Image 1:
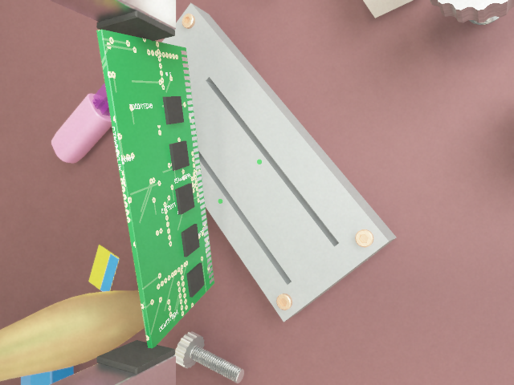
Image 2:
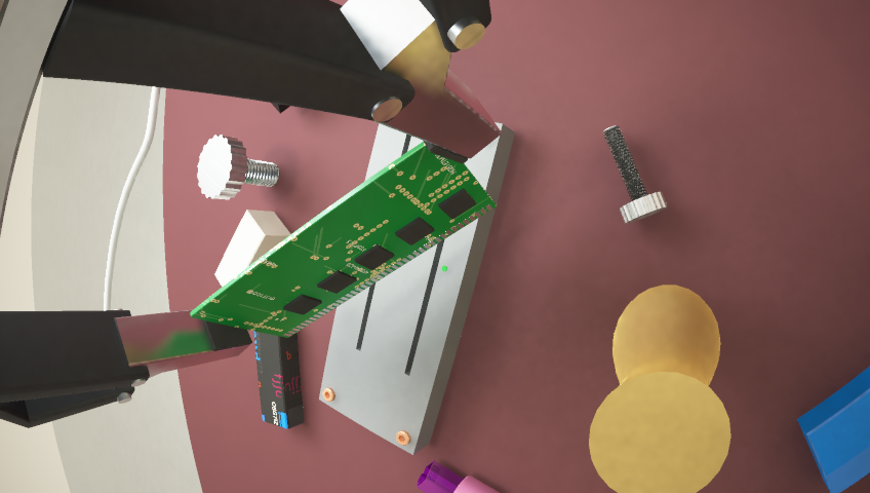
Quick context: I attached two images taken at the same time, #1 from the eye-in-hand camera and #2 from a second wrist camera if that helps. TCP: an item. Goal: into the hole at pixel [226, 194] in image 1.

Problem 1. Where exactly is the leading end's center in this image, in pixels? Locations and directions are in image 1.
(199, 172)
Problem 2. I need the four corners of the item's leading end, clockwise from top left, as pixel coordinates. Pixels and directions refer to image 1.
(182, 54), (187, 53), (214, 278), (210, 277)
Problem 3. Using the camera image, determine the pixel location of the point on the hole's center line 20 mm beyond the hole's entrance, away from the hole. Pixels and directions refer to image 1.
(195, 195)
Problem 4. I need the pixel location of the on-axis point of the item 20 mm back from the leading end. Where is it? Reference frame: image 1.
(171, 183)
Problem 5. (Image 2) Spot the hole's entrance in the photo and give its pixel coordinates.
(435, 265)
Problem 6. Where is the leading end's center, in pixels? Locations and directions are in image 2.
(382, 276)
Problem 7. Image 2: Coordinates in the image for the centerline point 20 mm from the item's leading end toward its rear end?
(347, 259)
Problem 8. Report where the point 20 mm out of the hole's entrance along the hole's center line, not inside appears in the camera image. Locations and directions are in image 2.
(403, 267)
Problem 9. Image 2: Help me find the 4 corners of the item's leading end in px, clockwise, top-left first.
(291, 331), (489, 206), (491, 210), (292, 335)
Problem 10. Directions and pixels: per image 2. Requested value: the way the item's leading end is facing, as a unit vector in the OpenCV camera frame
[0.39, 0.28, 0.88]
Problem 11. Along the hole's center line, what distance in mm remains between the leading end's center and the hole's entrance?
20.4 mm
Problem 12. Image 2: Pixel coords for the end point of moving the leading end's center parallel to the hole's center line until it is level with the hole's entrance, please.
(415, 272)
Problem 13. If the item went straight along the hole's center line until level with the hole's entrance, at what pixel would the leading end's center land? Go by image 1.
(230, 174)
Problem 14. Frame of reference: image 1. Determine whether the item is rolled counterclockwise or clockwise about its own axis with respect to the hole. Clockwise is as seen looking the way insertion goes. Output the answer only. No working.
Clockwise
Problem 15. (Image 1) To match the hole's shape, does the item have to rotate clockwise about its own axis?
No
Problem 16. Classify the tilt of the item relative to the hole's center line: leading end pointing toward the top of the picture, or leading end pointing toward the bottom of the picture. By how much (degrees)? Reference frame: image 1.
12° up
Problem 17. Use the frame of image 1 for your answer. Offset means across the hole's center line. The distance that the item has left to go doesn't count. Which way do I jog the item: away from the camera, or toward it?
away
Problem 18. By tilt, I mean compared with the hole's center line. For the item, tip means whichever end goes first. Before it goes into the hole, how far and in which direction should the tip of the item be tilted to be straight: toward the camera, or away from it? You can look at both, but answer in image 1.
12° toward the camera
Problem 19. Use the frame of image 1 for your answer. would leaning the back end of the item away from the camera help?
yes
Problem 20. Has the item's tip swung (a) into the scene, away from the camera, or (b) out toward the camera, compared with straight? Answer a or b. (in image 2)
a
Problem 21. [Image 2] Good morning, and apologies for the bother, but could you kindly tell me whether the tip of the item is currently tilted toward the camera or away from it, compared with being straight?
Away
